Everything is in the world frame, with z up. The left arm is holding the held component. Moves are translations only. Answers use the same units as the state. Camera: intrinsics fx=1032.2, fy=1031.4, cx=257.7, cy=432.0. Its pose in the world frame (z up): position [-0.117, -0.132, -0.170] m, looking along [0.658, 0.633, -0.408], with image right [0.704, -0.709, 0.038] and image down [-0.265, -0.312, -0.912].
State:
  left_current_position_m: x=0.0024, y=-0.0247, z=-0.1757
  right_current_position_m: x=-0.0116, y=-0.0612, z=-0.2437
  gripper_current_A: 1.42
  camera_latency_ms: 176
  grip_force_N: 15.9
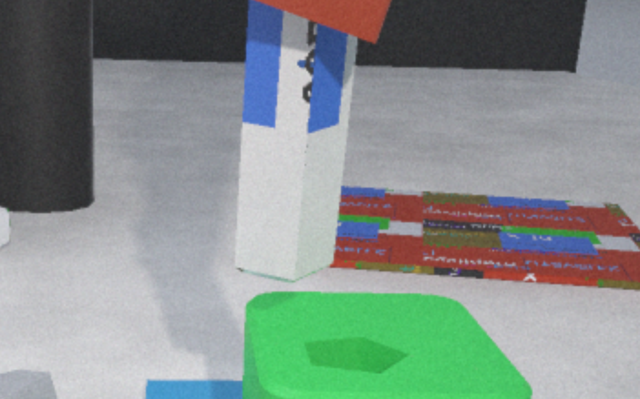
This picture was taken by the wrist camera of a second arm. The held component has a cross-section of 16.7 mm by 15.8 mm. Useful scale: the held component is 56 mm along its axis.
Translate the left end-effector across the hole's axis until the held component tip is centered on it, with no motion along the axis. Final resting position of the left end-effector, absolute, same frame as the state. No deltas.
x=0.0059, y=-0.0389, z=-0.1757

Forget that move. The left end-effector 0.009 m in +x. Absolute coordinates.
x=0.0114, y=-0.0247, z=-0.1757

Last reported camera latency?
176 ms
